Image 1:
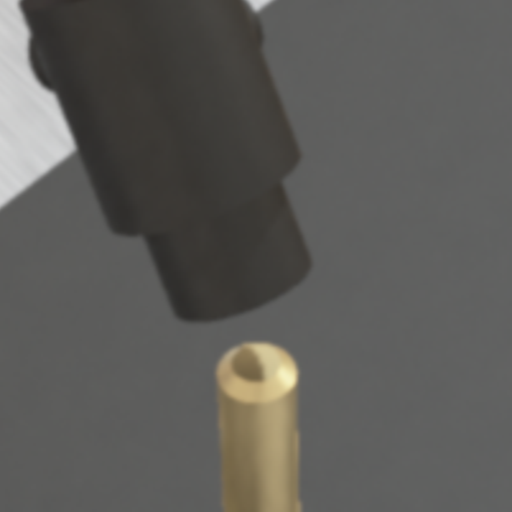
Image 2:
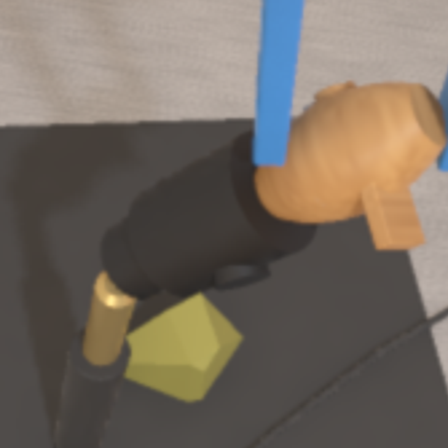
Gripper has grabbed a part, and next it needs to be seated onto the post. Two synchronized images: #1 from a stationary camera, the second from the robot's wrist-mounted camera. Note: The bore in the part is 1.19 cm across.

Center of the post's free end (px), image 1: [256, 363]
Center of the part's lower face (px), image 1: [243, 288]
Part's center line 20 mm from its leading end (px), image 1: [191, 155]
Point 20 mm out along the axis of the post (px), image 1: [252, 263]
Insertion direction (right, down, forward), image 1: [0.04, 0.73, 0.68]
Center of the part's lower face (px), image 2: [132, 261]
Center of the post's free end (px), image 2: [117, 284]
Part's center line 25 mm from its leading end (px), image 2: [202, 226]
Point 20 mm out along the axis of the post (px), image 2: [126, 249]
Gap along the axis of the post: 13.6 mm
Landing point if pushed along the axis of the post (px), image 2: [125, 284]
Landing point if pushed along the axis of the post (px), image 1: [245, 355]
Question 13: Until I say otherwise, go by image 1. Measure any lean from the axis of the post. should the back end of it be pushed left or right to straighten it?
right
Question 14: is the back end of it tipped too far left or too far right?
left
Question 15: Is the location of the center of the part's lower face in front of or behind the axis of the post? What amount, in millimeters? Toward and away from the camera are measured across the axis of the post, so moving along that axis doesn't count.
1.6 mm behind
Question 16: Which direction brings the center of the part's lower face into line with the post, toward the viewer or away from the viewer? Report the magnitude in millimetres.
1.6 mm toward
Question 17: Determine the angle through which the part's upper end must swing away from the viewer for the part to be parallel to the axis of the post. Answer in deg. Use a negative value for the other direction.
-27
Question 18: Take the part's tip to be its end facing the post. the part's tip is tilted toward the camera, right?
yes
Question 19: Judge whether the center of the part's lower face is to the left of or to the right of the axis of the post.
Left
